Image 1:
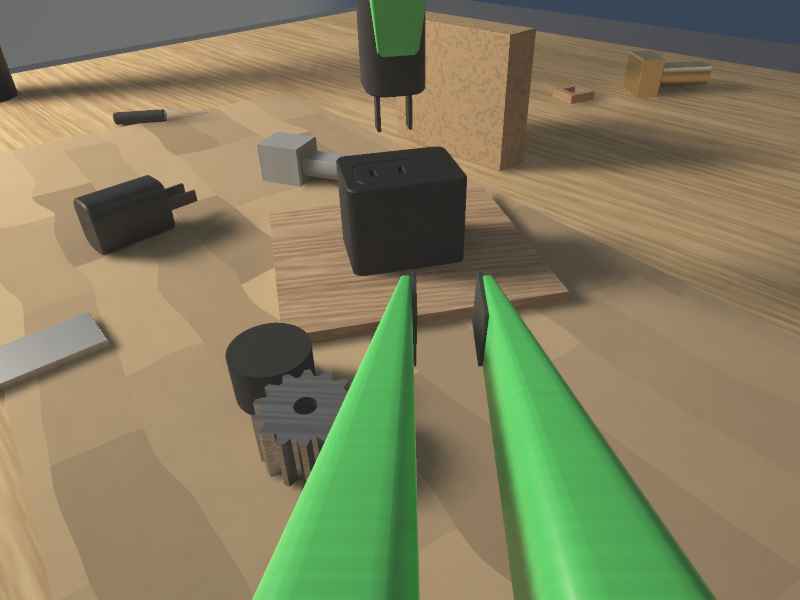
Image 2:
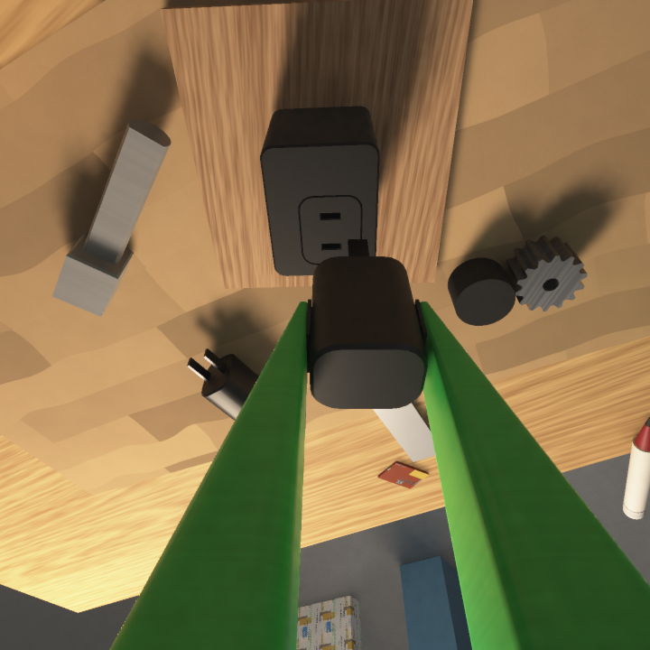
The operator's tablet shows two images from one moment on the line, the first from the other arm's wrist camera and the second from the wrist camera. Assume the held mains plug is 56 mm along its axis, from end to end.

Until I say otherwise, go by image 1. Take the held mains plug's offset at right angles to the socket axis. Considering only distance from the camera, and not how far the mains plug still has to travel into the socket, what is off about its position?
It is too close to the camera
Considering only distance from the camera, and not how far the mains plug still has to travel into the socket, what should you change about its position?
Move it farther from the camera
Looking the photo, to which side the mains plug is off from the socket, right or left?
Right
